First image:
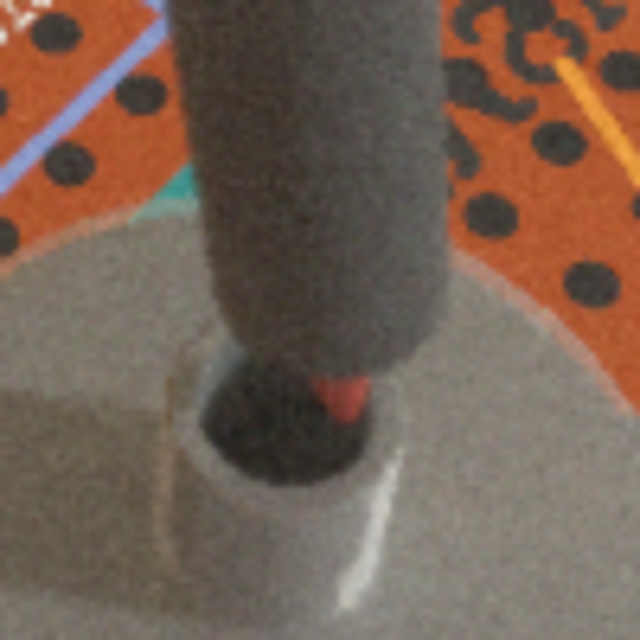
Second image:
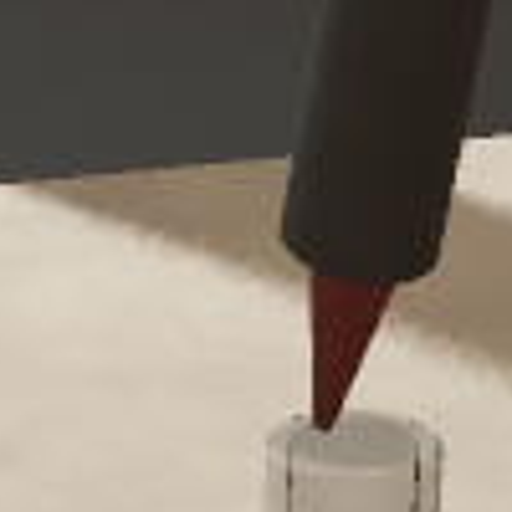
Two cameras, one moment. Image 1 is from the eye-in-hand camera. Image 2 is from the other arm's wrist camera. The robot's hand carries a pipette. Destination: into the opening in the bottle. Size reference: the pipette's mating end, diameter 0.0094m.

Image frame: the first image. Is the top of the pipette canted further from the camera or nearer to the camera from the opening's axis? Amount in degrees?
3° nearer
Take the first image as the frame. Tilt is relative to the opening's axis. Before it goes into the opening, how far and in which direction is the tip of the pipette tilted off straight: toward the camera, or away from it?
3° away from the camera
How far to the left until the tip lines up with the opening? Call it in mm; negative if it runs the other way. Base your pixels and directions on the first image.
+4
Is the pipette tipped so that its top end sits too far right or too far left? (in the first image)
left
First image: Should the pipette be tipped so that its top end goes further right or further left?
right
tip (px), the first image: (344, 409)
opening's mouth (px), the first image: (285, 407)
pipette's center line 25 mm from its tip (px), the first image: (326, 238)
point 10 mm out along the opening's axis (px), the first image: (296, 339)
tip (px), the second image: (323, 427)
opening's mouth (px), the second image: (355, 441)
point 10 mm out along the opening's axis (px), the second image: (361, 347)
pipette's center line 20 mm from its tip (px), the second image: (359, 244)
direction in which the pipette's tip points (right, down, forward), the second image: [-0.22, 0.91, 0.36]
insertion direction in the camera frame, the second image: [-0.10, 0.94, 0.32]
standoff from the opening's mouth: 0 mm
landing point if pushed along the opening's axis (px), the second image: (322, 429)
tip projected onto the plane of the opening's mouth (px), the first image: (344, 411)
